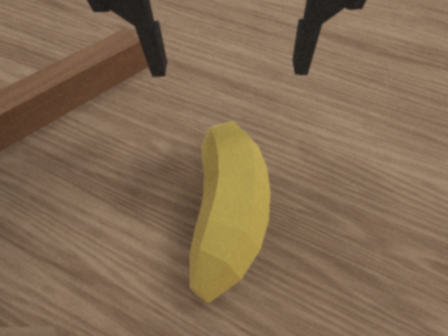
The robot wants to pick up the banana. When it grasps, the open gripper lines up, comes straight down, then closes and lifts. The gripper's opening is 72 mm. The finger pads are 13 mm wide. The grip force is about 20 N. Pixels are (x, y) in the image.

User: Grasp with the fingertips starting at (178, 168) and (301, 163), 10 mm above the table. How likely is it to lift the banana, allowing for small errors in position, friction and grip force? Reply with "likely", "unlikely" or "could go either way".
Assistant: likely
